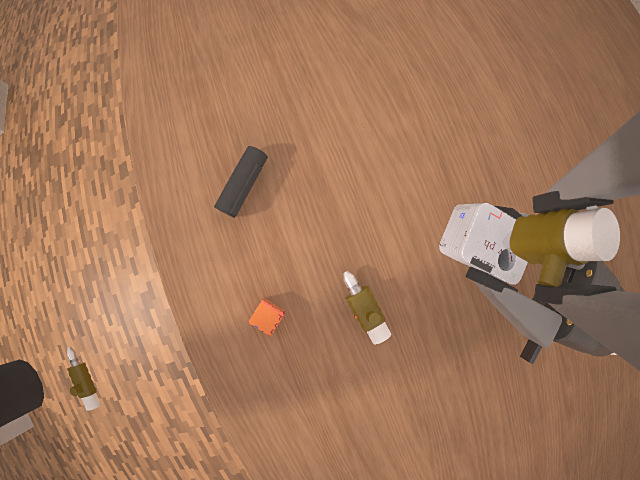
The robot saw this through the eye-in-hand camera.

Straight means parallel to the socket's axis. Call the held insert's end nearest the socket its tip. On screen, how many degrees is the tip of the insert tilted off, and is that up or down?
7°, down
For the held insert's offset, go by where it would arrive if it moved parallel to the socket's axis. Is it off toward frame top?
Yes
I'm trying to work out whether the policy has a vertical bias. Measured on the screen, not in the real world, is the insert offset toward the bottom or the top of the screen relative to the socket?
Top
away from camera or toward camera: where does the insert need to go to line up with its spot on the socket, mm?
away from camera, 3 mm
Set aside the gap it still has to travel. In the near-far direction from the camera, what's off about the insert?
It's too near the camera.
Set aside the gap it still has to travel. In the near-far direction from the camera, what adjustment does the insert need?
Move it farther from the camera.
